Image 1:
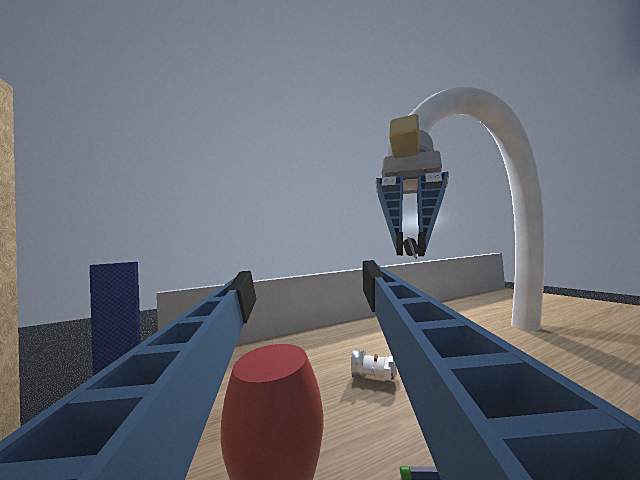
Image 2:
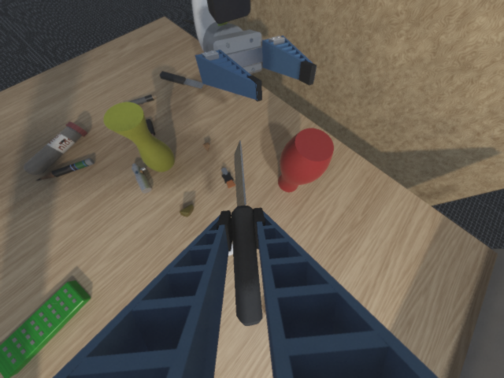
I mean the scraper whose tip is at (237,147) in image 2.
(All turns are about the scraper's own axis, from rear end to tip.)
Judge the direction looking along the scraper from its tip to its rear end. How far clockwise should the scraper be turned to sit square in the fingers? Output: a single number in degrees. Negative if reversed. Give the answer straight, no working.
+18.5
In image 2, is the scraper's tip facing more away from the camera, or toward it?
Away
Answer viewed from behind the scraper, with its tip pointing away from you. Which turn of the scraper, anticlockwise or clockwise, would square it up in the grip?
Anticlockwise
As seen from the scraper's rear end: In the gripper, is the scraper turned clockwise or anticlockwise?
Clockwise
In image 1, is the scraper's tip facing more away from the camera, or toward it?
Toward
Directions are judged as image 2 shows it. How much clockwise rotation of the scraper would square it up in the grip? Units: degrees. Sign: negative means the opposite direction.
-18.5
